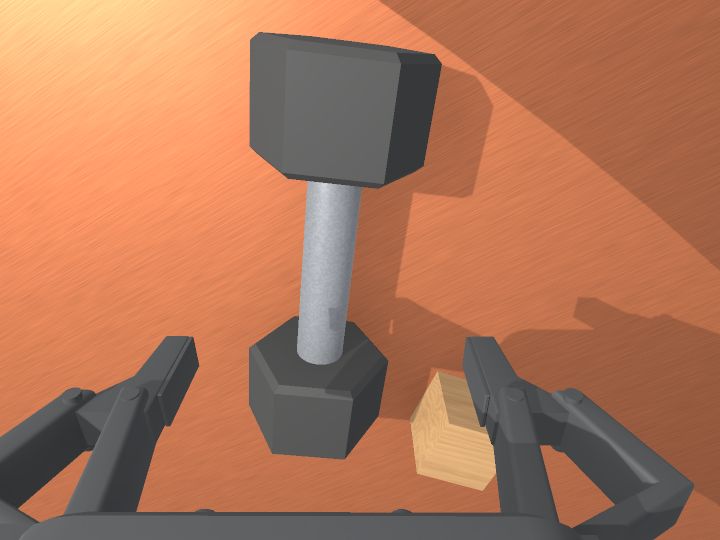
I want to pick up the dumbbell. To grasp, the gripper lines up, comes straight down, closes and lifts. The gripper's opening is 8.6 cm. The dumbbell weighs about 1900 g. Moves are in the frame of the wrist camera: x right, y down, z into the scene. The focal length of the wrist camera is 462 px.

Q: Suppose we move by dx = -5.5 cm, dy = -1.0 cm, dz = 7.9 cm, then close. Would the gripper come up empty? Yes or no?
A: Yes
